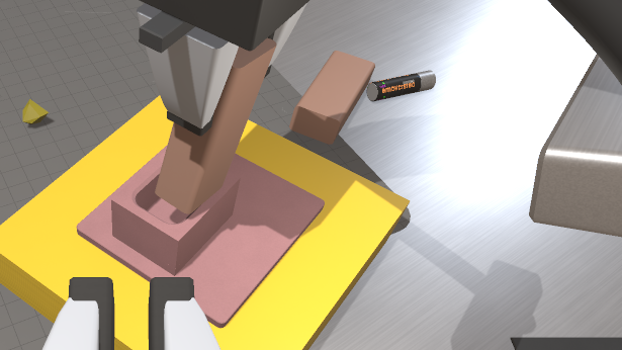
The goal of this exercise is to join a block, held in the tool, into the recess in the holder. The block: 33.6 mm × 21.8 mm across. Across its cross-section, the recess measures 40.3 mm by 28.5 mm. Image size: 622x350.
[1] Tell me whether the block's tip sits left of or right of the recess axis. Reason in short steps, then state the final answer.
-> Leading end at (189, 188), recess at (176, 188)
Gap along the axis ≈ 3.8 mm
Pushed straight in, it lands at (188, 193)
Its miss has a component of 12.3 px right
Scale that way ≈ 1.99 px/mm
Offset = 12.3 / 1.99 = 6.2 mm
Final answer: Right

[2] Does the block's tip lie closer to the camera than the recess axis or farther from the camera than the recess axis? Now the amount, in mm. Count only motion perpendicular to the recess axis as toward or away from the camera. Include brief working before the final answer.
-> Leading end at (189, 188), recess at (176, 188)
Gap along the axis ≈ 3.8 mm
Pushed straight in, it lands at (188, 193)
Its miss has a component of 4.1 px closer to the camera
Scale that way ≈ 1.46 px/mm
Offset = 4.1 / 1.46 = 2.8 mm
Final answer: 2.8 mm closer

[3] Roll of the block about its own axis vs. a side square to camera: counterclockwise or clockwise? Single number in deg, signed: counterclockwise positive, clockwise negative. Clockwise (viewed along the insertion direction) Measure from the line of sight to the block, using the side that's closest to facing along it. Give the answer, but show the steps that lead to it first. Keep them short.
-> Across its leading end, its midline runs from (171, 177) to (207, 199)
Square to the camera, that would run from (168, 181) to (210, 195)
So it's rolled about 23° clockwise
Final answer: -23

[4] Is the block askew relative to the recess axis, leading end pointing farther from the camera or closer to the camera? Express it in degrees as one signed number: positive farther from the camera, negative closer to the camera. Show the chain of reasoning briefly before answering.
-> Leading end at (189, 188)
30 mm back along its center line: (205, 139)
If it were straight, that would be at (194, 142)
The difference has a component of 5.1 px farther from the camera
At about 1.5 px/mm, that's 5.1 / 1.5 = 3.4 mm
Its upper end leans asin(3.4 / 30) = 7° that way, so its leading end points closer to the camera
Final answer: -7

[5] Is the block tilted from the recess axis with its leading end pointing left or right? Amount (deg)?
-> 9° left
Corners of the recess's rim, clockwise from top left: (129, 198), (177, 154), (222, 179), (175, 226)
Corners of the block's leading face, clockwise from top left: (152, 192), (190, 163), (224, 184), (188, 215)
